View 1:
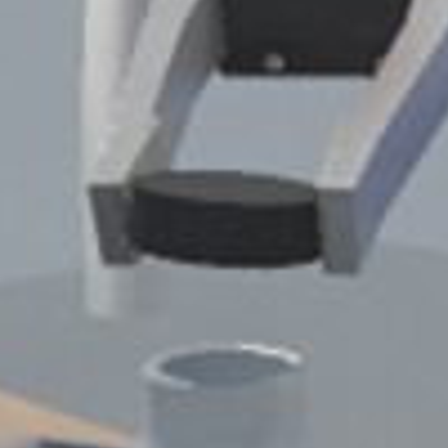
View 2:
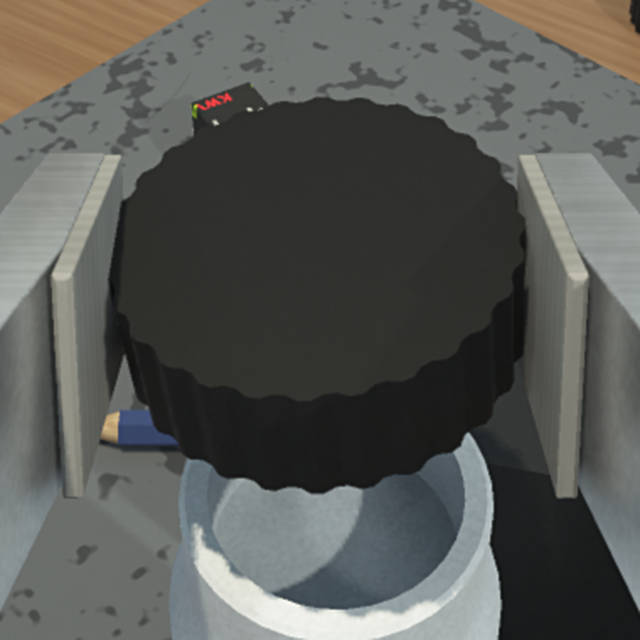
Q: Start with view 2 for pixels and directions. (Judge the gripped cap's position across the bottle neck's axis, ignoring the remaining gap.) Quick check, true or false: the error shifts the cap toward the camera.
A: False
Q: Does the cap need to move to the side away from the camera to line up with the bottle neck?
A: No
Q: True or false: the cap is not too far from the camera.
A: False
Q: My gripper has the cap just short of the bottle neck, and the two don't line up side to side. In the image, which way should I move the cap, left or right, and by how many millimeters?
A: Right, 1 mm
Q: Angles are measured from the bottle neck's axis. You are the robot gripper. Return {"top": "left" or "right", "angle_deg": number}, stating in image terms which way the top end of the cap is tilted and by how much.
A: {"top": "left", "angle_deg": 5}
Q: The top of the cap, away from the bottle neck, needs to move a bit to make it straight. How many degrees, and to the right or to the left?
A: 5° to the right
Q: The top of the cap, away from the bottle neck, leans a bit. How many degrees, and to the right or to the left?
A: 5° to the left
